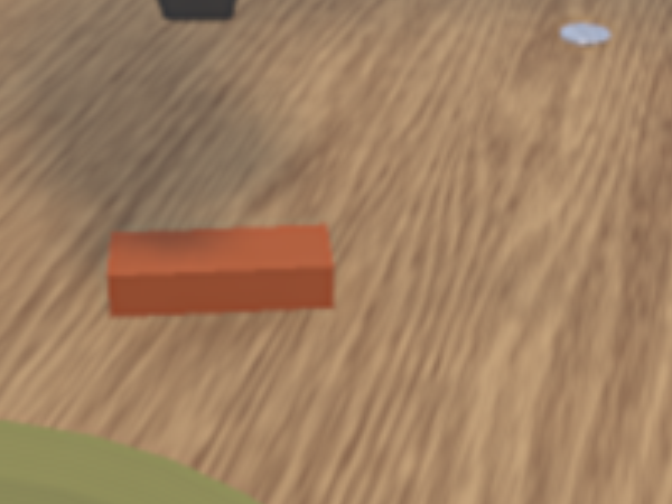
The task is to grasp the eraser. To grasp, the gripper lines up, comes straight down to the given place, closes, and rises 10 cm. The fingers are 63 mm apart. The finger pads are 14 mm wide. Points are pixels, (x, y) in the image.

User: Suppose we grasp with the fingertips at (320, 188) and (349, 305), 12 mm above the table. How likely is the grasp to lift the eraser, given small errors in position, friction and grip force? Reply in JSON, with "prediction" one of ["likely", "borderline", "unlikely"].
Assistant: {"prediction": "borderline"}
